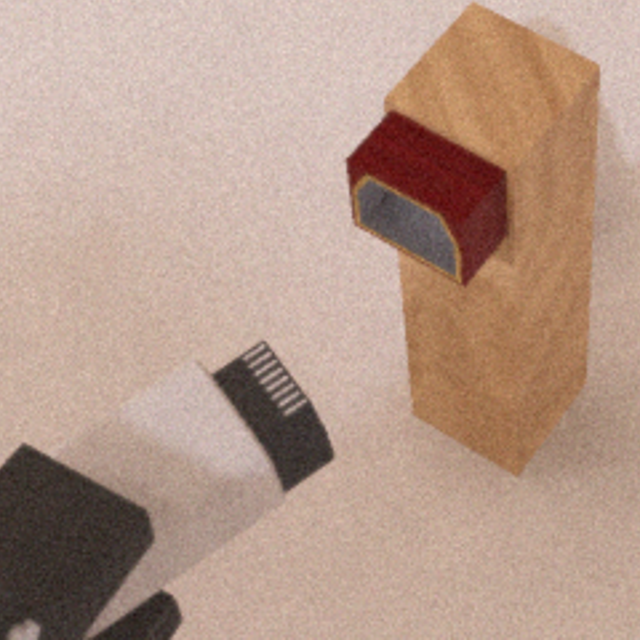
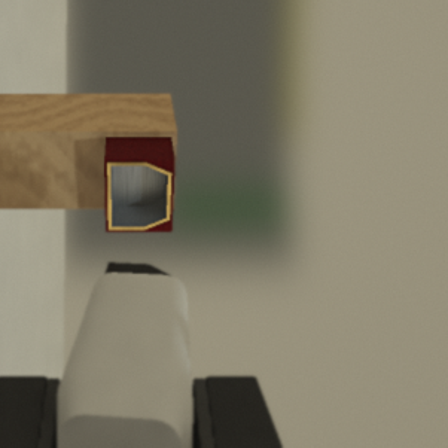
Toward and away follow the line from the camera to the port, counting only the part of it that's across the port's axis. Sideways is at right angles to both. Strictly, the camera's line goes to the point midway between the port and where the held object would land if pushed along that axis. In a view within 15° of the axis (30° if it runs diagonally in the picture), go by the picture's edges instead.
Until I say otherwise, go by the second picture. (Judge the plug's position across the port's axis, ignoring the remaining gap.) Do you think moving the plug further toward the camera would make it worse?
No
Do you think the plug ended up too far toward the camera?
No
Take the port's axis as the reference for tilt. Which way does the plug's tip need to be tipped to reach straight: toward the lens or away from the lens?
Toward the lens, by 20°.
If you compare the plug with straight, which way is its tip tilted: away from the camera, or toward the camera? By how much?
Away from the camera, 20 degrees
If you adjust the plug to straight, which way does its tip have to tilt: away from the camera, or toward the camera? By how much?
Toward the camera, 20 degrees
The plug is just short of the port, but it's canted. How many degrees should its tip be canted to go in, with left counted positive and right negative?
+4°
